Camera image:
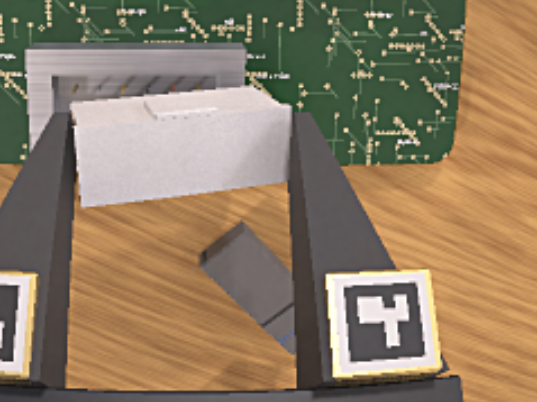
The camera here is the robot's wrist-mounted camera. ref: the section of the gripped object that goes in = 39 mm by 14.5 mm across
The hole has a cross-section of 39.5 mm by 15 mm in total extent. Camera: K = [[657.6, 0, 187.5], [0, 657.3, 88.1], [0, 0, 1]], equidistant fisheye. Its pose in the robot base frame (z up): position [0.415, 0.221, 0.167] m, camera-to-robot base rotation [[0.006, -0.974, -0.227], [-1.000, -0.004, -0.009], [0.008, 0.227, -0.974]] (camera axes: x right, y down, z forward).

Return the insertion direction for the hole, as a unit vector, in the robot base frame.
[0.00, 0.00, -1.00]
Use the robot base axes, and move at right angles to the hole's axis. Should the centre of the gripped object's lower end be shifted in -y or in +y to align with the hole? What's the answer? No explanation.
+y
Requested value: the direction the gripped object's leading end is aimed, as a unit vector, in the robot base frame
[-0.01, 0.23, -0.97]
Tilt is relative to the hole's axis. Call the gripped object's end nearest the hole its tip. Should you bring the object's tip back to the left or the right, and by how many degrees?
The right, 13°
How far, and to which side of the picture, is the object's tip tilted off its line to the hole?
13° to the left
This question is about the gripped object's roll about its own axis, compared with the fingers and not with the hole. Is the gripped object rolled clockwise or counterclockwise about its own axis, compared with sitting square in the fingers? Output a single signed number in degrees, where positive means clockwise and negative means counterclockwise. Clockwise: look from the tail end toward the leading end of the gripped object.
-3
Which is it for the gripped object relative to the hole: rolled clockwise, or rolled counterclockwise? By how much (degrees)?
2 degrees counterclockwise
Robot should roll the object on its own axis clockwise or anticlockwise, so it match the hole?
clockwise
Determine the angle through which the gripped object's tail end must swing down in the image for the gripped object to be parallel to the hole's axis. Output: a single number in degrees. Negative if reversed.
0
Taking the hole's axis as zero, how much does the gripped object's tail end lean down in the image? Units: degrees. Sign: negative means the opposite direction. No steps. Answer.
0
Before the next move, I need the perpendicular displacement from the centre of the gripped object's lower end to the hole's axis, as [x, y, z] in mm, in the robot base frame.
[0.2, 7.6, 0.0]
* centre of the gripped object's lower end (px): (165, 127)
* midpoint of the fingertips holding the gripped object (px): (181, 126)
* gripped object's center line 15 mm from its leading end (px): (181, 148)
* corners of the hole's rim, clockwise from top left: (51, 74), (219, 75), (217, 136), (54, 135)
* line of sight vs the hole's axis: 15 degrees
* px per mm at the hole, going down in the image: 4.1
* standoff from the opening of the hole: 16.7 mm
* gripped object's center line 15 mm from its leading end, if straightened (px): (163, 149)
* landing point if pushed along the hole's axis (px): (167, 106)
